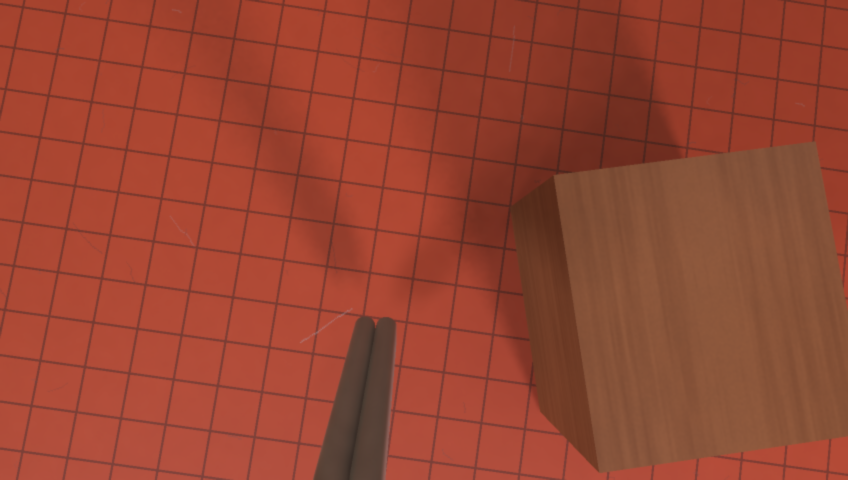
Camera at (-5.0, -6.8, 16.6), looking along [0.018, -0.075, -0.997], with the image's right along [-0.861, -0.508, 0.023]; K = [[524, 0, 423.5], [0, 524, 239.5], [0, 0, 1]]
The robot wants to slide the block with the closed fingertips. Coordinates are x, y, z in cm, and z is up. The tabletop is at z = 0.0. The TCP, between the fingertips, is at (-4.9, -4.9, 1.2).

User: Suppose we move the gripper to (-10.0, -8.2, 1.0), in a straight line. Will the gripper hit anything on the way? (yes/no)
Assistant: yes

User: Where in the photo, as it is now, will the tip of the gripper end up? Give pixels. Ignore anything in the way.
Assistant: (580, 323)

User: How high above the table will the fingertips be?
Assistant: 1.0 cm
